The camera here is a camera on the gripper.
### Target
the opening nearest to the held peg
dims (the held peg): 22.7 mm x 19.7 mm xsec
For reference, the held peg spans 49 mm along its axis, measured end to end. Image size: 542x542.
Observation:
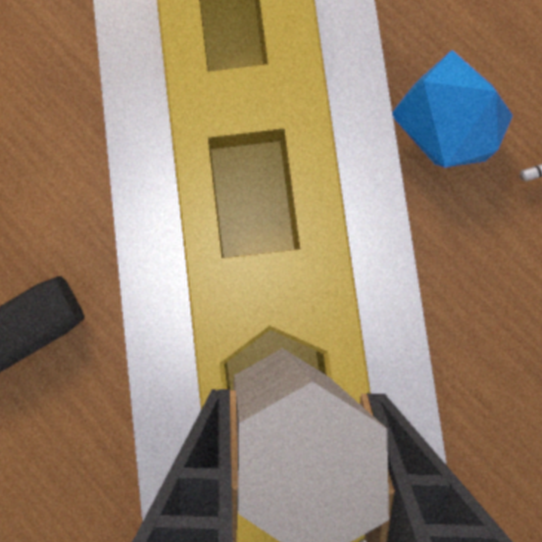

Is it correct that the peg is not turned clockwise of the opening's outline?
No
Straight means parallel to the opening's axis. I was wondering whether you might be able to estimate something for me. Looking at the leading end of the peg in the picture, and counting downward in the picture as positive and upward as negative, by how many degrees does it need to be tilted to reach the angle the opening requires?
-3°
